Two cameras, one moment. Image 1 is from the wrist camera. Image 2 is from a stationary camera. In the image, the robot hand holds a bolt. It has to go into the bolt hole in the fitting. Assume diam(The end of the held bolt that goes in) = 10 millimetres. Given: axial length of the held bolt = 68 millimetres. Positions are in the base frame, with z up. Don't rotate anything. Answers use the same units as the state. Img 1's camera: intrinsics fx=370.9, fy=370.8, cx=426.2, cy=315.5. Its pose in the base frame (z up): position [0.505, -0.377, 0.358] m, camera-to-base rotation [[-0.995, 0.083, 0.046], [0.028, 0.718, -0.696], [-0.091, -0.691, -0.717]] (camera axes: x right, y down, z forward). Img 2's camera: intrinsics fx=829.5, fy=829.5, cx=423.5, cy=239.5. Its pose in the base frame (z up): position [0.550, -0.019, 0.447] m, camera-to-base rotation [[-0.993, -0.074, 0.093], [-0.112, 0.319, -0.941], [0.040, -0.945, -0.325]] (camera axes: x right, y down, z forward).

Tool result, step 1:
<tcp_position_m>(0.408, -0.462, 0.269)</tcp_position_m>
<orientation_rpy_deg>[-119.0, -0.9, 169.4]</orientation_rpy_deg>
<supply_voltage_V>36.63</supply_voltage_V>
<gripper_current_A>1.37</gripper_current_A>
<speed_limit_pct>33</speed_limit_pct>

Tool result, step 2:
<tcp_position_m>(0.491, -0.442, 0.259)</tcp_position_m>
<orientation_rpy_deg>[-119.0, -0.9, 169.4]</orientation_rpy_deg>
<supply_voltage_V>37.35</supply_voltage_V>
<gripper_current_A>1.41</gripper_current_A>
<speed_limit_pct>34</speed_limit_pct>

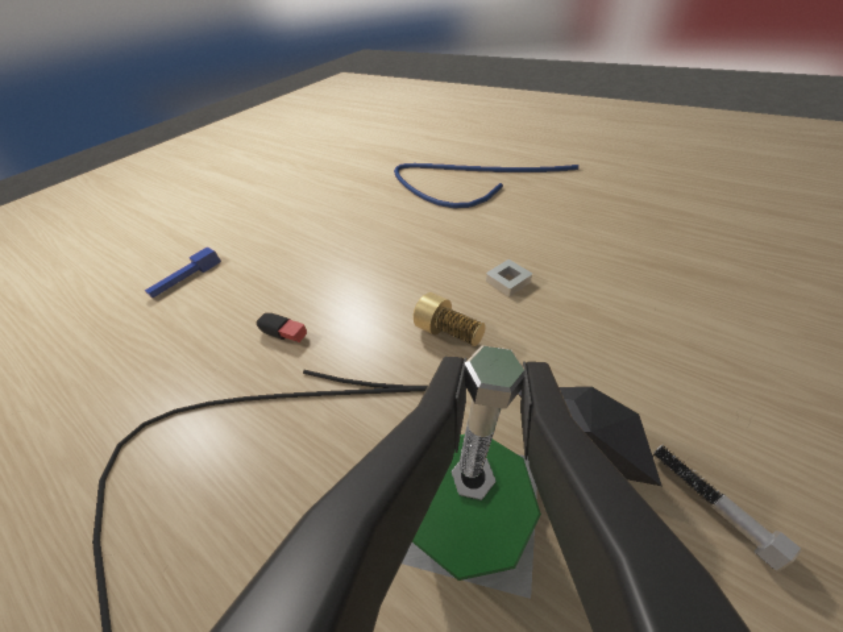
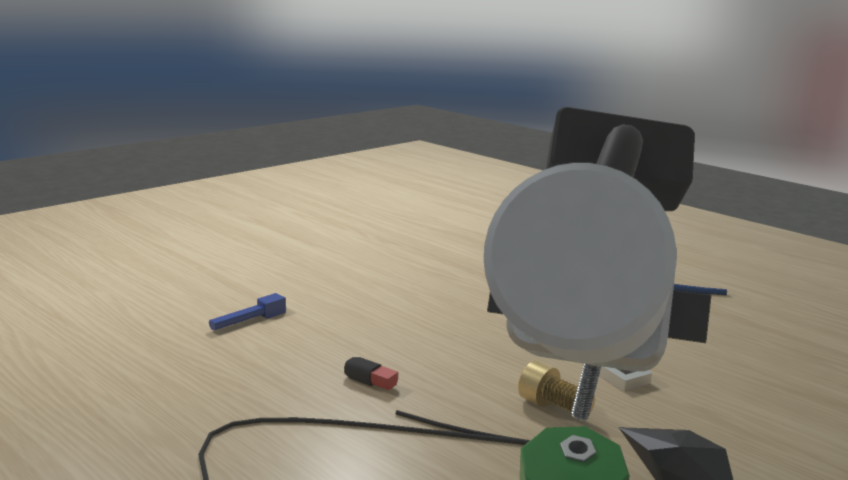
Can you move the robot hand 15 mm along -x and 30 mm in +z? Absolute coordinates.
(0.476, -0.442, 0.289)
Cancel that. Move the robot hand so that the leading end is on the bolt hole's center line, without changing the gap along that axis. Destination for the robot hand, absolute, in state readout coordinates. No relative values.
(0.491, -0.442, 0.259)
